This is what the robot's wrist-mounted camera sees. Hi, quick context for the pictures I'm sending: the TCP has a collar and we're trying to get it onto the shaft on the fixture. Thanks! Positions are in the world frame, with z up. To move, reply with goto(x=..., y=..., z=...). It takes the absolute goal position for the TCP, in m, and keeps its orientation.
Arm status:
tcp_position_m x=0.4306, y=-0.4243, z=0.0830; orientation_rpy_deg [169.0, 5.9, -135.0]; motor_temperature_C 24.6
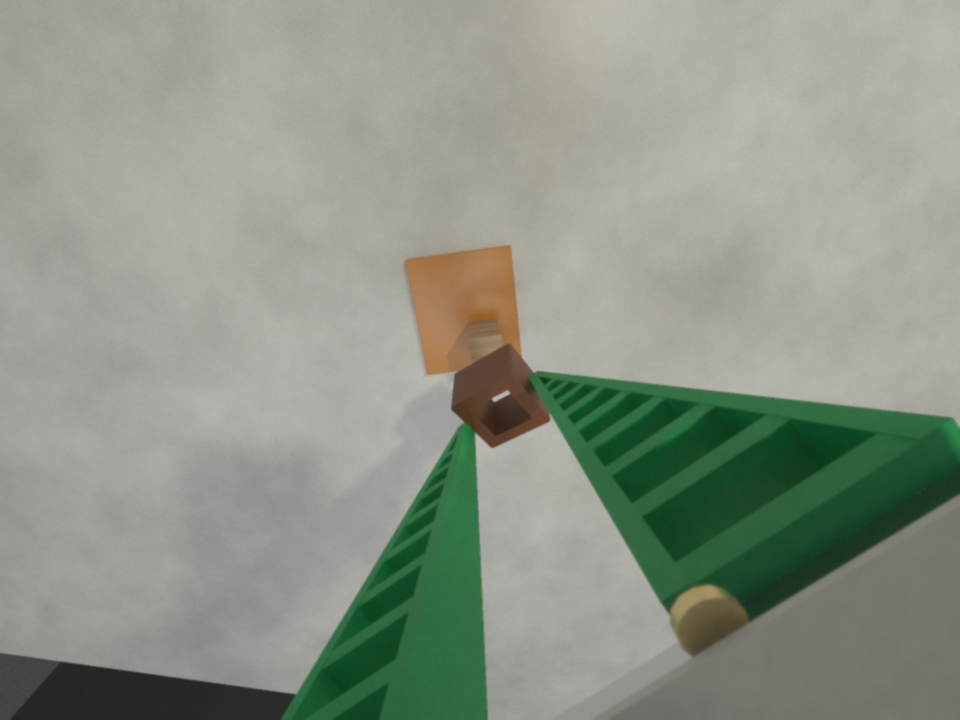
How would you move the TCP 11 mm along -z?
goto(x=0.4306, y=-0.4243, z=0.0720)
